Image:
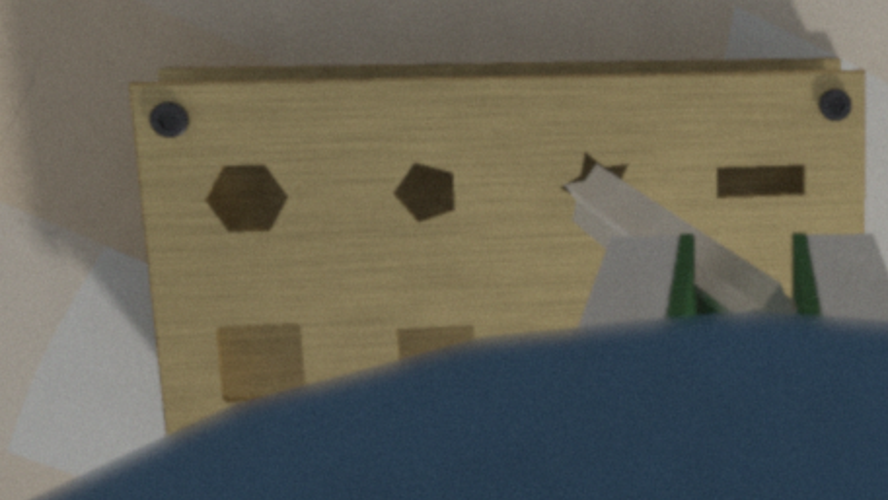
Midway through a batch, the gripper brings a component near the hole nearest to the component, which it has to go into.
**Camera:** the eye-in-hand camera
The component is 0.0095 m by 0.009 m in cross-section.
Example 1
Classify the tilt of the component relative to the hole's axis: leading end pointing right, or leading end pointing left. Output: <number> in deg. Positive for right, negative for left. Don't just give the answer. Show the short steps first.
Leading end at (593, 196)
50 mm back along its center line: (685, 263)
If it were straight, that would be at (615, 272)
The difference has a component of 70.8 px right
At about 8.15 px/mm, that's 70.8 / 8.15 = 8.7 mm
Its back end leans asin(8.7 / 50) = 10° that way, so its leading end points left
=> -10

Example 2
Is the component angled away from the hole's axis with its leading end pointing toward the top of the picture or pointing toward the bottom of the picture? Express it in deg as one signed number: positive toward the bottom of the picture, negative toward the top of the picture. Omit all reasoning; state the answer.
1

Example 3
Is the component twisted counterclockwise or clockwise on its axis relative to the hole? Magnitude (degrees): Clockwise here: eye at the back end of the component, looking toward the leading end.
clockwise, 26 degrees

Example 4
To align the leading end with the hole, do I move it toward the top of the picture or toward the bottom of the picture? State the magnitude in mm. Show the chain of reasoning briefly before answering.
Leading end at (593, 196), hole at (598, 186)
Gap along the axis ≈ 14.6 mm
Pushed straight in, it lands at (589, 179)
Its miss has a component of 7.7 px toward the top of the picture
Scale that way ≈ 6.01 px/mm
Offset = 7.7 / 6.01 = 1.3 mm
=> down, 1.3 mm

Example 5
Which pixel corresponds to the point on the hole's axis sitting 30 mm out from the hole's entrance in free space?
(609, 224)

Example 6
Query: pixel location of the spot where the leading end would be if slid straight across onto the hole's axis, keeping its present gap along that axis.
(603, 203)
